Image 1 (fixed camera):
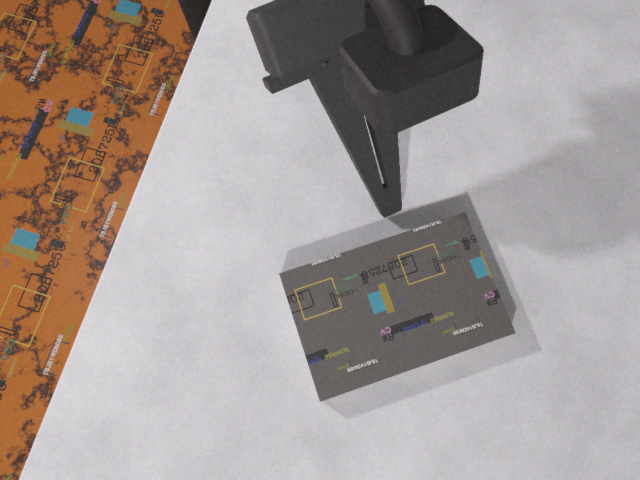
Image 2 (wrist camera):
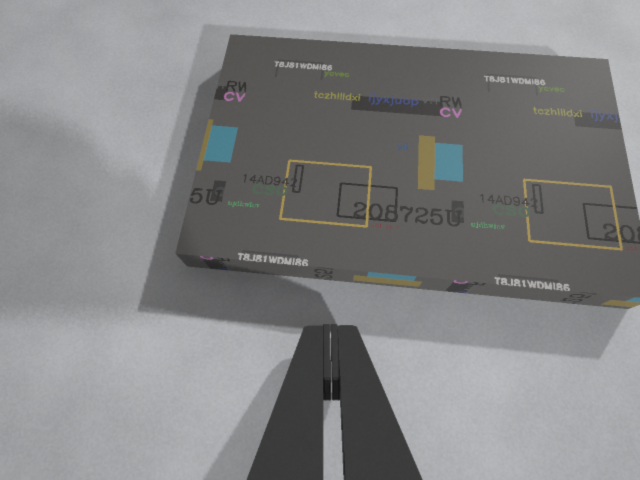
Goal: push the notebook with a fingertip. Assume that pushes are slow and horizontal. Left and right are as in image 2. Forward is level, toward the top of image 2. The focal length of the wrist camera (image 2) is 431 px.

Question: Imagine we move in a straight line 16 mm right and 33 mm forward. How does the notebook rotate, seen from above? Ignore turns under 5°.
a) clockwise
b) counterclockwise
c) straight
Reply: c

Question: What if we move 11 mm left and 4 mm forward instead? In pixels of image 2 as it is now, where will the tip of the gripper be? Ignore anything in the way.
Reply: (290, 319)
